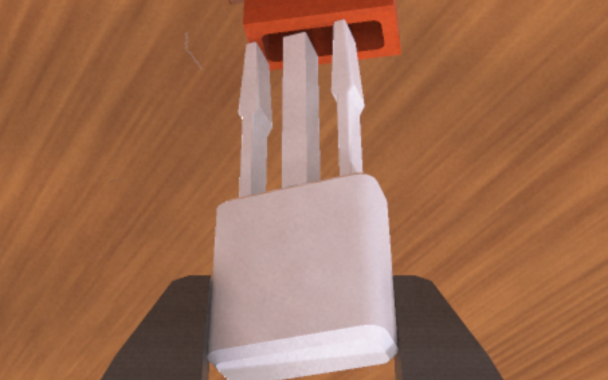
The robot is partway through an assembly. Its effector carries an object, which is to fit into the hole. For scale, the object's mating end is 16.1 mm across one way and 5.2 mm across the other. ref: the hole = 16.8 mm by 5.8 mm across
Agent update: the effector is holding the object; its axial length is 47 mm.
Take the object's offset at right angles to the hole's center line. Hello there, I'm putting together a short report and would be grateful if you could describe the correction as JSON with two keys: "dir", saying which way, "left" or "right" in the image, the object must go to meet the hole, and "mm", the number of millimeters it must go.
{"dir": "right", "mm": 3.2}

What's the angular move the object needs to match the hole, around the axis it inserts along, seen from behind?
9 degrees clockwise

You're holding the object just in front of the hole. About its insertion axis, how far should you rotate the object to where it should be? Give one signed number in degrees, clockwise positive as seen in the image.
+9°

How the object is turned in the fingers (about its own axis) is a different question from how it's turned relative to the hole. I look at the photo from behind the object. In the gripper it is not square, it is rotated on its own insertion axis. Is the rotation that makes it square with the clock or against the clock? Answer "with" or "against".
with

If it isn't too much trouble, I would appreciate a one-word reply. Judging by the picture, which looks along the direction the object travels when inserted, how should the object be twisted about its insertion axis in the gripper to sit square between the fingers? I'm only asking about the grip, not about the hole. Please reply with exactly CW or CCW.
CW

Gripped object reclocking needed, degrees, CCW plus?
-20°
